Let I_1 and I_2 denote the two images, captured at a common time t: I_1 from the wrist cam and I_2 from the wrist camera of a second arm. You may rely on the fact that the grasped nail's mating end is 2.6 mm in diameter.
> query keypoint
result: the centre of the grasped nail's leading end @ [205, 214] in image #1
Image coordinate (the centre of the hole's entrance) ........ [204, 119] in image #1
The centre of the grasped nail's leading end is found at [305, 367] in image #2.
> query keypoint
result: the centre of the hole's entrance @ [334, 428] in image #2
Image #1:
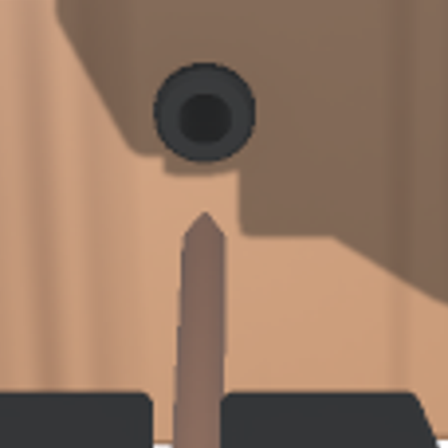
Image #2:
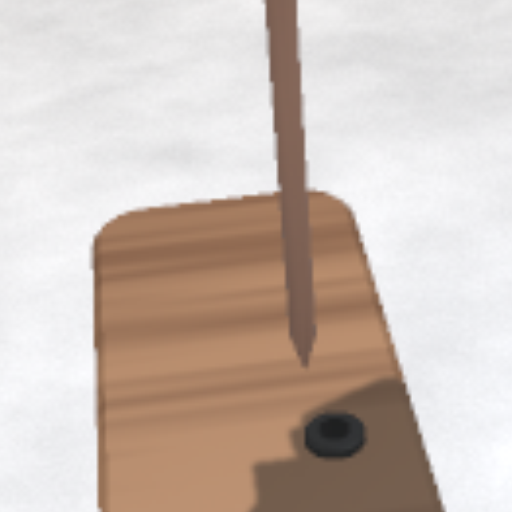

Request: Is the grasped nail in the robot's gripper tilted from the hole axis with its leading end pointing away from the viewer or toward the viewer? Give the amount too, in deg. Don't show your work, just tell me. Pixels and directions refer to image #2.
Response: Toward, 1°
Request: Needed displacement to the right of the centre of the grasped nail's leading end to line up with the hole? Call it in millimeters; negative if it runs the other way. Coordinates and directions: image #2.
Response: 2.6
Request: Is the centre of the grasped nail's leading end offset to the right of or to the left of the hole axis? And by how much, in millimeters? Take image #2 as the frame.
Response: Left, 2.6 mm
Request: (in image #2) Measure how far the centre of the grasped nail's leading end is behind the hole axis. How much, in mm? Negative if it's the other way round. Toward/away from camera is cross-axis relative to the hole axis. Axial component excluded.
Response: -0.2
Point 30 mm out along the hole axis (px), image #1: [208, 347]
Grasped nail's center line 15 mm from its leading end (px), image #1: [201, 330]
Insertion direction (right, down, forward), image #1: [0.00, -0.36, 0.93]
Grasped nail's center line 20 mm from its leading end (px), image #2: [293, 190]
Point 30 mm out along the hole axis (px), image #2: [319, 175]
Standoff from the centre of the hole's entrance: 8.5 mm
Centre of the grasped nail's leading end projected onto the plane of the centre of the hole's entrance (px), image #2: [309, 431]
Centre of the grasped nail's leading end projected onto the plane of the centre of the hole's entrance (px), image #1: [204, 156]
